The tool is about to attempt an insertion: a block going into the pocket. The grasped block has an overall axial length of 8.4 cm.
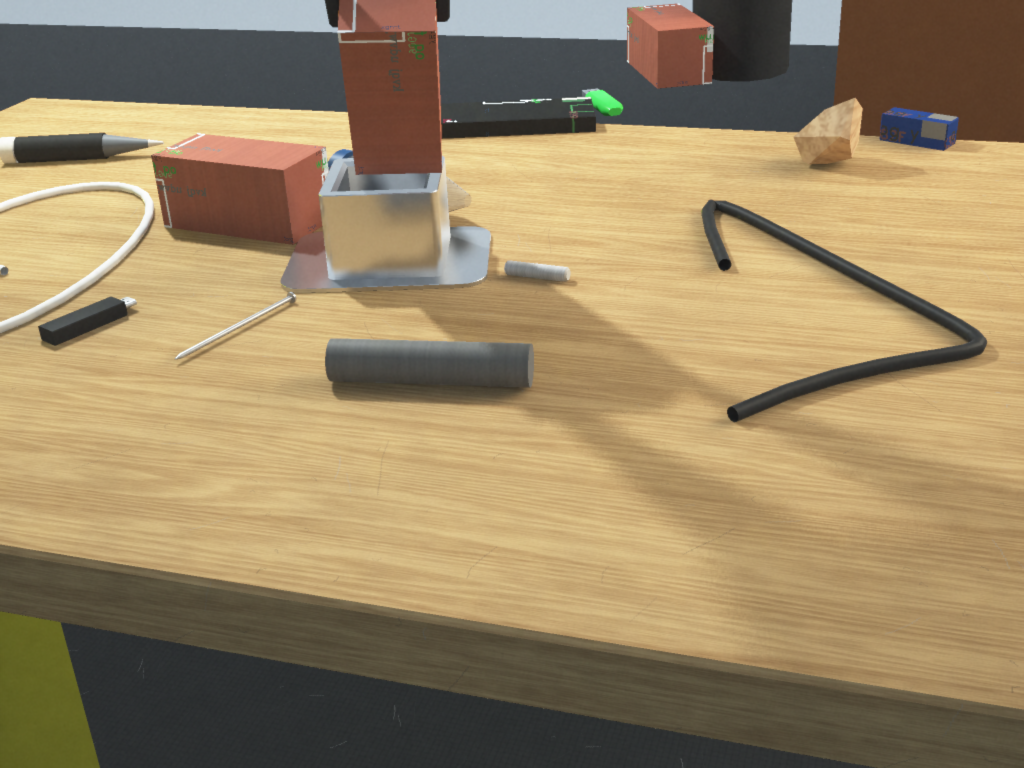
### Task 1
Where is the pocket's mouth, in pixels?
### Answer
(383,174)
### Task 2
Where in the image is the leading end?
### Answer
(399,143)
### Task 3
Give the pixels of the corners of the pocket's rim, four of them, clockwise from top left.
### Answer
(347,162), (429,159), (422,187), (335,190)
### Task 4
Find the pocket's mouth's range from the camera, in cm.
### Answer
62.2 cm
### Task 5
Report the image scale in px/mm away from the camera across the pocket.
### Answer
0.6
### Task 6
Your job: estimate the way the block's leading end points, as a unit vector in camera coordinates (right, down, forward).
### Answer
[-0.02, 0.56, 0.83]
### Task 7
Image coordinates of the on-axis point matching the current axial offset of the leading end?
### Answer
(380,144)
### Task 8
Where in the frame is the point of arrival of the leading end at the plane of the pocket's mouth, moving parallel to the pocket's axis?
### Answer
(401,173)
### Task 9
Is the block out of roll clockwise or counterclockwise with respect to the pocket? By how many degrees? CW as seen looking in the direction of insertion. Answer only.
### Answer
Counterclockwise, 3°
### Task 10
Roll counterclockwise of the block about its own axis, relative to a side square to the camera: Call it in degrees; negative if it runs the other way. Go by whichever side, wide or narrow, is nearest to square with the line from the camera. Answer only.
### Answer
-4
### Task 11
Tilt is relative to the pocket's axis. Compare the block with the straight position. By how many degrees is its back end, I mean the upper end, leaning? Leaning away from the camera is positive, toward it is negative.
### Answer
-28°
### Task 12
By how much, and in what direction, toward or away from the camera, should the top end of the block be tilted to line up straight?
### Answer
28° away from the camera
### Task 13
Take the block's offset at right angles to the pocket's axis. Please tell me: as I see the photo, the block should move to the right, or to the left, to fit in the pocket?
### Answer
To the left
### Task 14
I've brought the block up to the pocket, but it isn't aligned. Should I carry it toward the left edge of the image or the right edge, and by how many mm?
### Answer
The left edge, 8.9 mm
